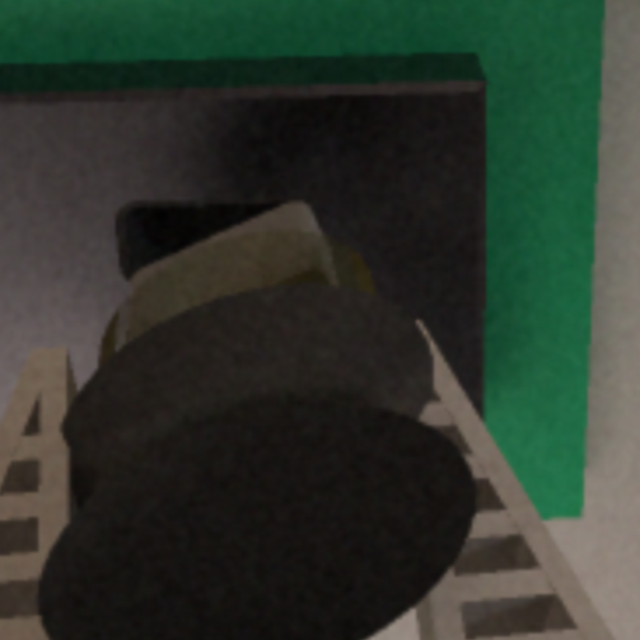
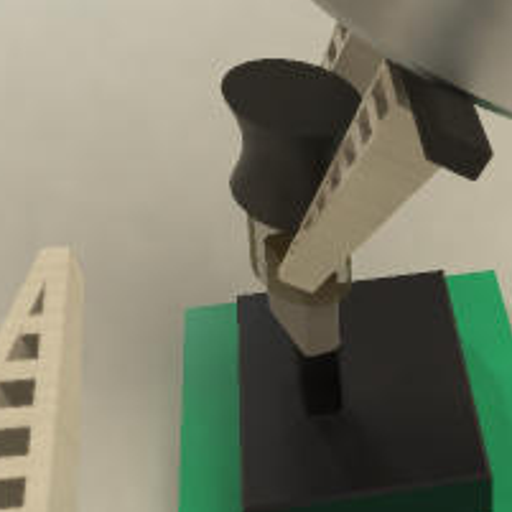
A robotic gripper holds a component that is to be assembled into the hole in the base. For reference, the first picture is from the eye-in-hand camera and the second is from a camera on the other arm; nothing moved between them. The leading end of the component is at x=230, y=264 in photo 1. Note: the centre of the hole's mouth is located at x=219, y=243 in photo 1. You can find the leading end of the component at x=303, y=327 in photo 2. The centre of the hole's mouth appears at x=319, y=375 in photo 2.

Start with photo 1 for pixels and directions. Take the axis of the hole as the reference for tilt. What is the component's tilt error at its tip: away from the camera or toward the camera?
The tip is off by 3° toward the camera.
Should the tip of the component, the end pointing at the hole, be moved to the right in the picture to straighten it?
Yes
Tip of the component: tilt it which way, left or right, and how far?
7° to the right
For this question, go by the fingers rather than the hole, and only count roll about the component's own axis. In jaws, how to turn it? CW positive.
+22°
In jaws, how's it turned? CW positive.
-22°
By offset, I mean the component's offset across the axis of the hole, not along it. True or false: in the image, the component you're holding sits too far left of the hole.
False
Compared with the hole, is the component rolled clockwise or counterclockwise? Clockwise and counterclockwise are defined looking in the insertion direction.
Counterclockwise
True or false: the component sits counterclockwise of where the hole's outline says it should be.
True.
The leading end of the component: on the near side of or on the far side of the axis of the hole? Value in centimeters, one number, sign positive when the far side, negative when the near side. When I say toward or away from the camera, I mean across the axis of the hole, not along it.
-0.3
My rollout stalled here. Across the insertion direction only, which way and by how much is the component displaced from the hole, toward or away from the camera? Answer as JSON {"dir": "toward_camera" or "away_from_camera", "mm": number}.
{"dir": "toward_camera", "mm": 3}
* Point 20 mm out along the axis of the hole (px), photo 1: x=204, y=304
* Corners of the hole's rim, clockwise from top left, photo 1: x=121, y=209, x=312, y=204, x=315, y=275, x=129, y=281
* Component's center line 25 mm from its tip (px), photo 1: x=240, y=372
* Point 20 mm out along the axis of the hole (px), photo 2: x=309, y=310
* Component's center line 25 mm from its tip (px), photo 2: x=298, y=230
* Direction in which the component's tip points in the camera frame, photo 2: [-0.05, 0.81, 0.58]
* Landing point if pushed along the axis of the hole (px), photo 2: x=310, y=369
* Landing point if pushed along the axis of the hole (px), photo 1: x=238, y=227
